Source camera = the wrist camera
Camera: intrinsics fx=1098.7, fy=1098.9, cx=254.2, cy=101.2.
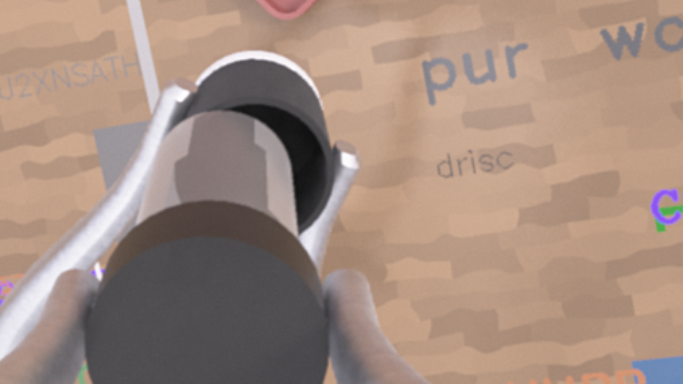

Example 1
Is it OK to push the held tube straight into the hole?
No. Shift the held tube 6.6 mm right and 0.6 mm to the near side. Then guide it straight in.
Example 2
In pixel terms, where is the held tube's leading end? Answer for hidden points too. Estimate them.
[221, 176]
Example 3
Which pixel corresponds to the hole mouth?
[254, 173]
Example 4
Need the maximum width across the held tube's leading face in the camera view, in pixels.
125
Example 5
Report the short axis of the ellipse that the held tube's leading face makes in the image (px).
118
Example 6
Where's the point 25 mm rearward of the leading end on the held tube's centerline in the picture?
[217, 222]
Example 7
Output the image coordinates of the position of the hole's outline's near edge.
[257, 103]
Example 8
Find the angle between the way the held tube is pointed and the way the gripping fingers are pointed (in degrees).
1
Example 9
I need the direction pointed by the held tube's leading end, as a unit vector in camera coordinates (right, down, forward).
[0.00, -0.26, 0.96]
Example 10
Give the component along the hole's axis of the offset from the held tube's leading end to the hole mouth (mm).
0.8
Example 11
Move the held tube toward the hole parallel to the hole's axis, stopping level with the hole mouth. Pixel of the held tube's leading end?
[221, 175]
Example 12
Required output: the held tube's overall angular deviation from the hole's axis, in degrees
0
